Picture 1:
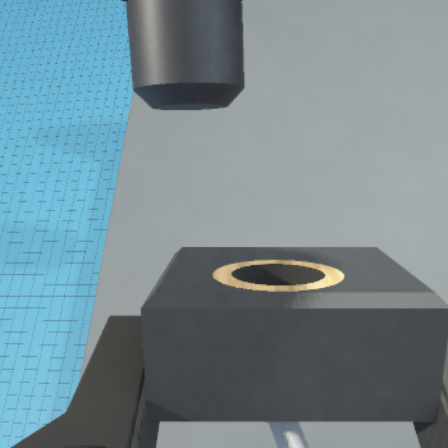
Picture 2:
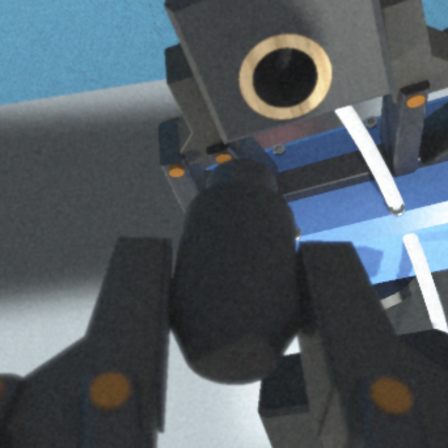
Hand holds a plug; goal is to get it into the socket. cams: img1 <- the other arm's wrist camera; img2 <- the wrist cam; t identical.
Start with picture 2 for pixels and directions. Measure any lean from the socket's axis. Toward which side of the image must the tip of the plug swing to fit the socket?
Left

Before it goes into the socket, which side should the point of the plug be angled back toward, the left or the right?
It should be angled back toward the left.

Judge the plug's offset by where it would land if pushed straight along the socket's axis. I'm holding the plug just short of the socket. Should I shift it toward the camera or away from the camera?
I should shift it toward the camera.

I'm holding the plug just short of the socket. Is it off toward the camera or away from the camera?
It's off away from the camera.

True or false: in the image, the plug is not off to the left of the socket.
False

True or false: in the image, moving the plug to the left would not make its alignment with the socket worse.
False
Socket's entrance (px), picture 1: [278, 274]
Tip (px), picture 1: [190, 107]
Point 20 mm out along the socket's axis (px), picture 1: [280, 140]
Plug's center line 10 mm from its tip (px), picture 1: [185, 22]
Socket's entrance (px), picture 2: [284, 78]
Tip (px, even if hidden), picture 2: [242, 181]
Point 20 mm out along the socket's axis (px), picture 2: [290, 124]
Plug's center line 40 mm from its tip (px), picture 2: [231, 339]
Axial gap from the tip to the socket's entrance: 24.2 mm
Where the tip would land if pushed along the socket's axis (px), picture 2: [243, 121]
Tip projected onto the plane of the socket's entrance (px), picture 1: [195, 285]
